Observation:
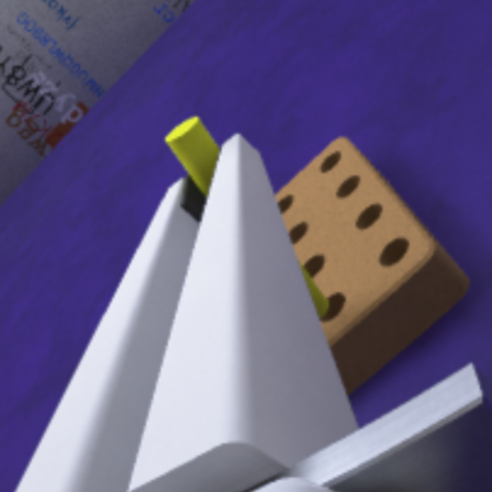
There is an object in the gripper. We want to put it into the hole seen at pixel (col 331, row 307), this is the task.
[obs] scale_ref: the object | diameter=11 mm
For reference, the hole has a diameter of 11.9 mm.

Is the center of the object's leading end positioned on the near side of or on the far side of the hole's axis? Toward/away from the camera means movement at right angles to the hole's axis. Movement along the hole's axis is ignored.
near side
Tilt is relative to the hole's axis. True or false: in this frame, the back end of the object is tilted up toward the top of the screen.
True
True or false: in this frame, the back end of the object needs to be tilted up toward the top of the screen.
False
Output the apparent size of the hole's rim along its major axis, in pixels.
36
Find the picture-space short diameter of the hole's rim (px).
20
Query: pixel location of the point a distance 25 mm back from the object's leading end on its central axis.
[270, 252]
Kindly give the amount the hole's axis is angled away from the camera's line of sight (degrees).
56.6
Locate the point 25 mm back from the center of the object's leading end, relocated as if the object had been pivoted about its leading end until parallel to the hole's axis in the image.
[259, 264]
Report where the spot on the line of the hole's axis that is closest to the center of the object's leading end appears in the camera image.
[311, 289]
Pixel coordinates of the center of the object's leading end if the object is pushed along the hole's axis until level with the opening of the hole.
[334, 329]
